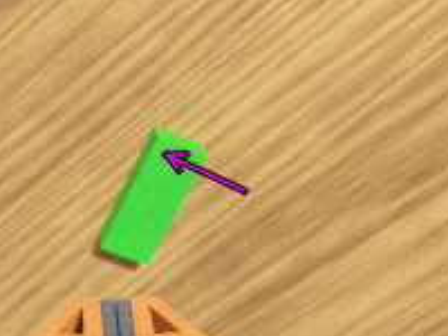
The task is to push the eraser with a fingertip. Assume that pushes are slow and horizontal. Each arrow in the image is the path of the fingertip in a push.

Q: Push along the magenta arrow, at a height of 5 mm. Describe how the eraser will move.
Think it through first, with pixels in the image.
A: The push goes from (244, 191) to (166, 154).
In the image, it goes mostly left.
The center of mass is at (151, 196).
The push's line passes above the center of mass.
Pushing left, above the center of mass, turns it counterclockwise.
Answer: It slides, and turns counterclockwise by about 40° (seen from above).
